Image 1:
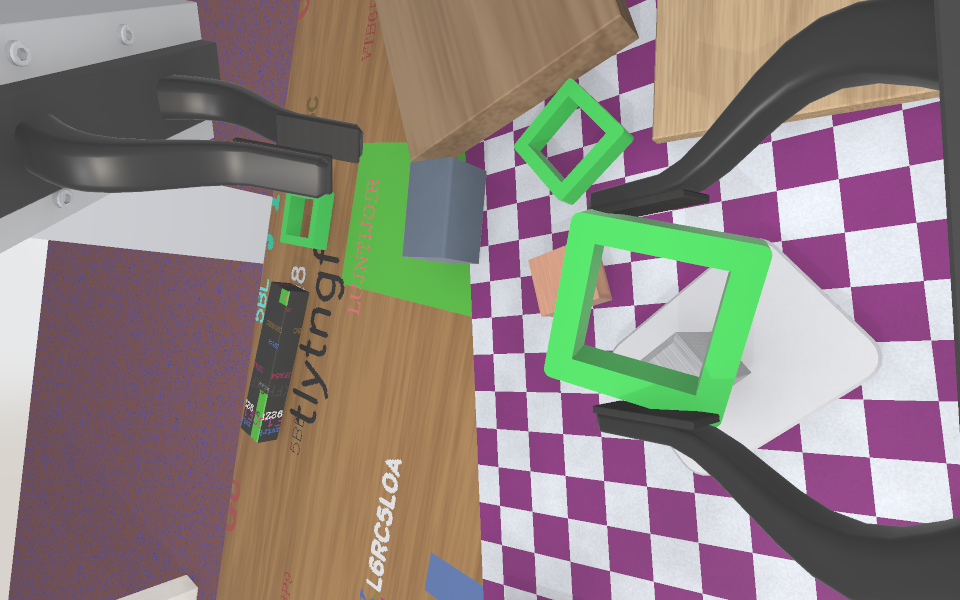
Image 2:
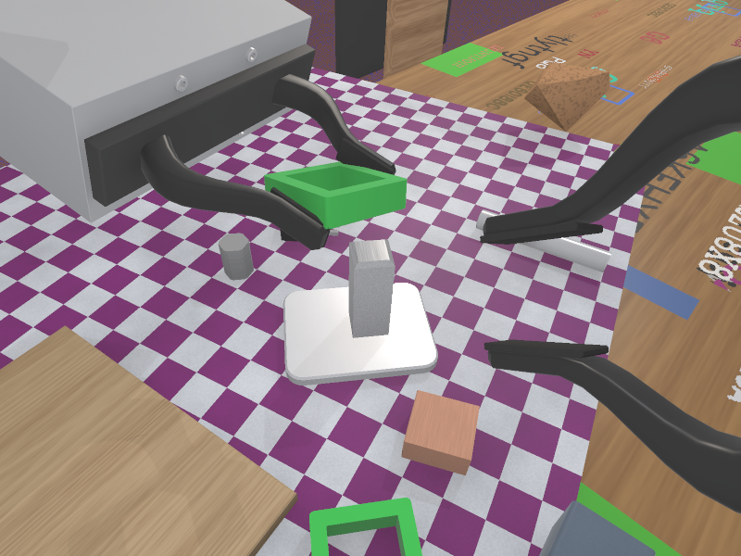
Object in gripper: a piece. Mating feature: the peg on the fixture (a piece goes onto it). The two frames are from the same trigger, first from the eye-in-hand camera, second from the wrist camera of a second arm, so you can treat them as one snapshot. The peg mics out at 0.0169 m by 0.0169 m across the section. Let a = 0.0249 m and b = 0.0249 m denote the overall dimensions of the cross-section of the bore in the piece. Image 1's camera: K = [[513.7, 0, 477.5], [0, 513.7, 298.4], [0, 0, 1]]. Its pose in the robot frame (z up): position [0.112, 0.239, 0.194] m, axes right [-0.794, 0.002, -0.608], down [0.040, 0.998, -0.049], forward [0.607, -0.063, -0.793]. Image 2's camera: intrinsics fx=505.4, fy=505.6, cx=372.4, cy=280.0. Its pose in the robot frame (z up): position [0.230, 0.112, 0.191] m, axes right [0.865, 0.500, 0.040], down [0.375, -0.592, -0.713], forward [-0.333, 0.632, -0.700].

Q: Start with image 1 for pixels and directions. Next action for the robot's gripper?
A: Tilt the piece's back end 16.7° toward the top of the picture and 9.3° to the far side, pivoting on its leading end. Roll it 33.9° clockwise, as seen from its back end. Move the piece 16.7 mm toward the bottom of the picture and 7.6 mm to the far side. Then slide it straight on.
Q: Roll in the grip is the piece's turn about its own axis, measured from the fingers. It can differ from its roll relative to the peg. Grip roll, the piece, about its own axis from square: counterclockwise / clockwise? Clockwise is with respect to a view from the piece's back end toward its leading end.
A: Clockwise
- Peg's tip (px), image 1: (669, 376)
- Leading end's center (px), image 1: (651, 306)
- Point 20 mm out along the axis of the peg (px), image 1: (642, 382)
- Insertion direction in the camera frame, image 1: [0.61, 0.05, 0.79]
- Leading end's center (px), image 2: (335, 206)
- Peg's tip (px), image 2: (371, 250)
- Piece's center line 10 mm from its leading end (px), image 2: (335, 178)
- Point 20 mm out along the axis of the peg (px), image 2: (373, 211)
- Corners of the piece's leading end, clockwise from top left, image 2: (264, 203), (342, 187), (407, 208), (327, 230)
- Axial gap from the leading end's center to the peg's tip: 30.7 mm
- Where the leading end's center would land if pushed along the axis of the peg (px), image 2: (336, 269)
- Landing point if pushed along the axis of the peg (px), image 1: (691, 311)
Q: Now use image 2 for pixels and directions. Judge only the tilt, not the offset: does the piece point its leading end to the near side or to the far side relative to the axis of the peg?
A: Near side
